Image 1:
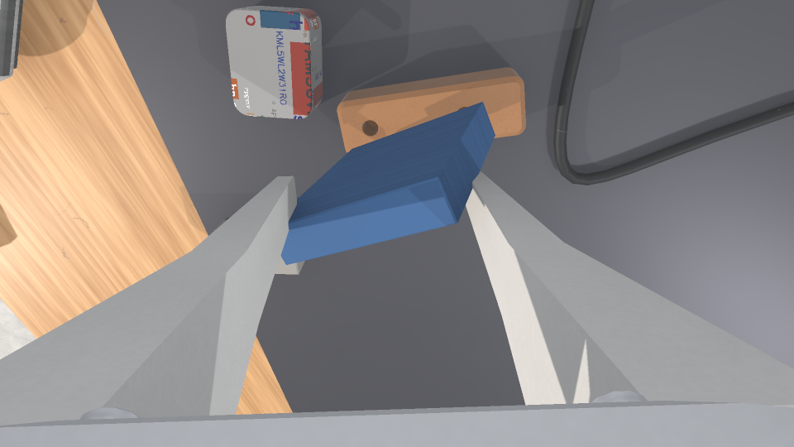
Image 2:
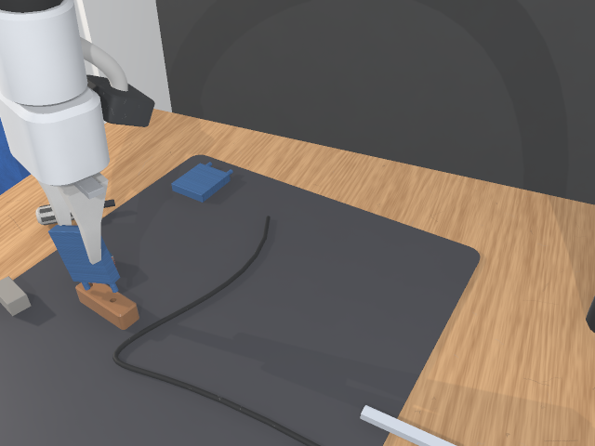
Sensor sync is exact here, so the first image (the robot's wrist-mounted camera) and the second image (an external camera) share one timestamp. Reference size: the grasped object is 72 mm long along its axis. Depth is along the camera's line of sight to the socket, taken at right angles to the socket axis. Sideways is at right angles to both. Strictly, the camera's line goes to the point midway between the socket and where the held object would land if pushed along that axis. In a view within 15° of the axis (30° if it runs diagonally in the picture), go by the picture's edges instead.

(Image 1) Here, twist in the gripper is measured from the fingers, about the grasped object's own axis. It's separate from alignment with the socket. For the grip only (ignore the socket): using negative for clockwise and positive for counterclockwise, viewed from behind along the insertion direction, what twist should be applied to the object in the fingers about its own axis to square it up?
-25°

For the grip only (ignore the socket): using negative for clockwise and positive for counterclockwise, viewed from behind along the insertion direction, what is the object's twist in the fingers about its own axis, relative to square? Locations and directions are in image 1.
25°

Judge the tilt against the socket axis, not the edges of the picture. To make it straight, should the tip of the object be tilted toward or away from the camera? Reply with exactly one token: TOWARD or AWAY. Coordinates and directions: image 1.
AWAY

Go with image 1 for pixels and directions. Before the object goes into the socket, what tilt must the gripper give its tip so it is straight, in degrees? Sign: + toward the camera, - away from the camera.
-4°

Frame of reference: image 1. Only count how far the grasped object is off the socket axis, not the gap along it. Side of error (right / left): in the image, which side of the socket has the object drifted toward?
Right

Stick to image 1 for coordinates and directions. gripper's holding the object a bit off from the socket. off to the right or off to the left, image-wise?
to the right

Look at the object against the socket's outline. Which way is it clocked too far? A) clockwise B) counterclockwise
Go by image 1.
B

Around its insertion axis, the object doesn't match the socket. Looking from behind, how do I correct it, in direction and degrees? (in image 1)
Clockwise by 15°

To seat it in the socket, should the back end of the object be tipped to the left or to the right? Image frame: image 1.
right

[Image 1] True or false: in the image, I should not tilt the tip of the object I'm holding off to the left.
False

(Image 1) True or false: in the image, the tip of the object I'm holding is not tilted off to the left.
True
